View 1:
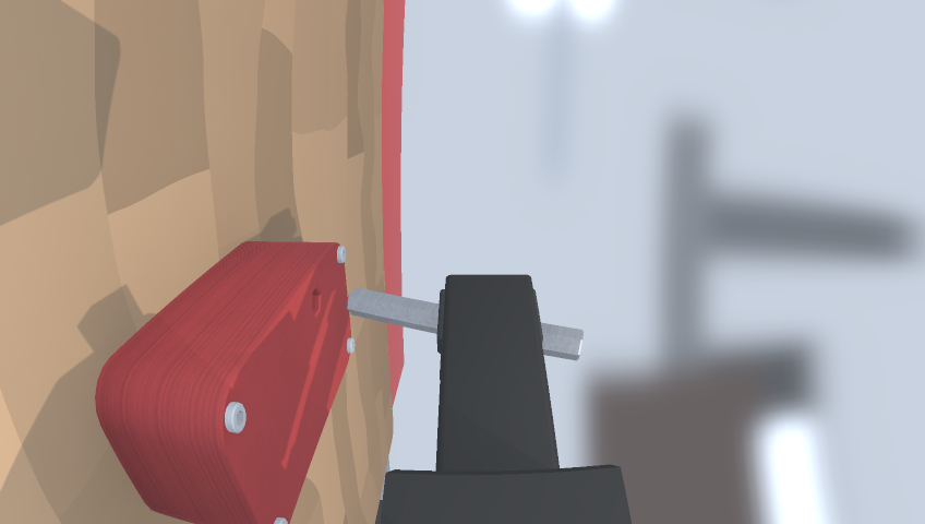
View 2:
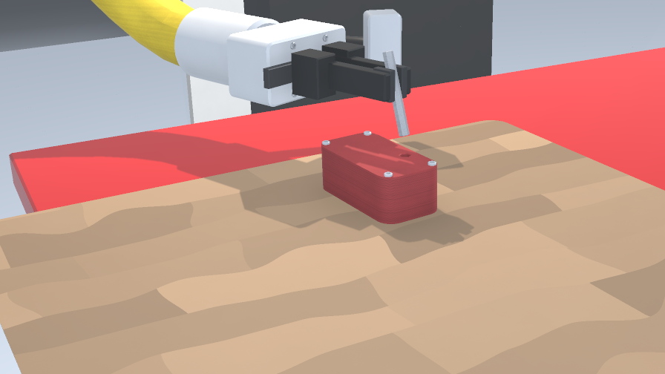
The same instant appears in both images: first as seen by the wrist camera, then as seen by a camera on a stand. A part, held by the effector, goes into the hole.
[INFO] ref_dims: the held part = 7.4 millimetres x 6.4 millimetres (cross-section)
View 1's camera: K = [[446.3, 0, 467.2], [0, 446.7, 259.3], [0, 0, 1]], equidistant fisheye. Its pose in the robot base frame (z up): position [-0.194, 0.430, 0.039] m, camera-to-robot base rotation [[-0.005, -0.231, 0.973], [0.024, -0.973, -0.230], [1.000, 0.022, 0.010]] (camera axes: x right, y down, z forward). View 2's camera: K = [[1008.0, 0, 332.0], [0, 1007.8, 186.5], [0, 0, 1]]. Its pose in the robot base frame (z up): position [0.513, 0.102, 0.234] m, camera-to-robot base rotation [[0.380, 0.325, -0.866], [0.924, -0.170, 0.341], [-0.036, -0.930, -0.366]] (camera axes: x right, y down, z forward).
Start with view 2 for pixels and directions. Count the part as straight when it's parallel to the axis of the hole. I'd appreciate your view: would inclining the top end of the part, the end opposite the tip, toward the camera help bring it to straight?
Yes

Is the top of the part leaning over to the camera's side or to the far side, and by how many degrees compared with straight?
To the far side, 13.3 degrees.

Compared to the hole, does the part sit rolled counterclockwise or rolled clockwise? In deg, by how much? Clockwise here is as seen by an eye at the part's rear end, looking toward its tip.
Hard to tell from this view: somewhere between 16.0° clockwise and 13.0° counterclockwise. A closer look or another angle would help.

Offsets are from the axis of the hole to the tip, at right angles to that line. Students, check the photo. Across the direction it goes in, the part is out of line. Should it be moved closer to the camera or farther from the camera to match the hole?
Closer

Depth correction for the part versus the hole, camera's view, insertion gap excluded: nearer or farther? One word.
nearer

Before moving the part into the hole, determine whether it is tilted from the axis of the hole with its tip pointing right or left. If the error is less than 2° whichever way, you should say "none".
Right

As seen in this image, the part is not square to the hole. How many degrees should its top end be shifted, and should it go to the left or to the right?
10.7 degrees, to the right

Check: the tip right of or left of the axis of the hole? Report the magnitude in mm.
0 mm
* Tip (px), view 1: [352, 300]
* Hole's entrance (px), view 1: [316, 301]
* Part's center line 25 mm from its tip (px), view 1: [441, 319]
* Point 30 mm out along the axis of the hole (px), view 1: [421, 305]
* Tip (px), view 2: [404, 135]
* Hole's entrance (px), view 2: [404, 155]
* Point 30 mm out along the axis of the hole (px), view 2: [404, 113]
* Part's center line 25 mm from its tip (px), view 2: [397, 100]
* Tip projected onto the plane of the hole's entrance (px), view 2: [404, 152]
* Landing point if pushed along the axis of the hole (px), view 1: [309, 299]

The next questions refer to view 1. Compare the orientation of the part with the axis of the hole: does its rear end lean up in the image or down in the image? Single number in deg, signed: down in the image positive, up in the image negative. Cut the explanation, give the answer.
+9.0

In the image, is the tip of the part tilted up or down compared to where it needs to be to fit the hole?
up

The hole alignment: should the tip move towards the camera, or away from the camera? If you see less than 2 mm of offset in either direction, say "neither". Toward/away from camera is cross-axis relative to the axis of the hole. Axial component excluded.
Away

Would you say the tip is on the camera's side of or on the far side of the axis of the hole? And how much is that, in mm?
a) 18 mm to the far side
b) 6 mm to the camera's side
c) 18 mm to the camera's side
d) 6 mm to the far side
b

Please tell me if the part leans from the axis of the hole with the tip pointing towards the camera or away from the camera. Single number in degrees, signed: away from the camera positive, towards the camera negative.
+14.4
